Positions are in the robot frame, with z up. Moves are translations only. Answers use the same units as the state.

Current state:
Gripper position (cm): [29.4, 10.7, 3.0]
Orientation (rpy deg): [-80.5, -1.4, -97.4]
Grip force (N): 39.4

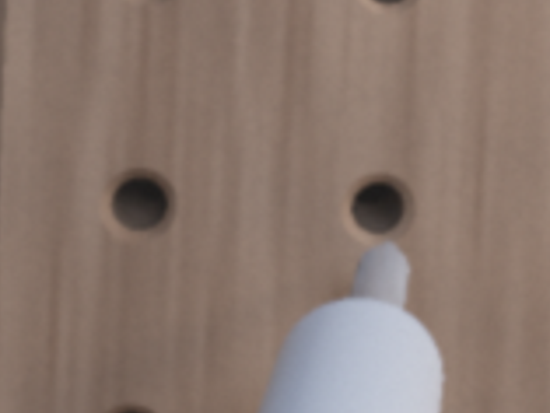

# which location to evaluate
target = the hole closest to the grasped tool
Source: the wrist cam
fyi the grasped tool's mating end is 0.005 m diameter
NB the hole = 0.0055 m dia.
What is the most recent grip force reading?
39.4 N
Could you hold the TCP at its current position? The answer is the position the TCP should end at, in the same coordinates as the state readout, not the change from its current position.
[29.4, 10.7, 3.0]
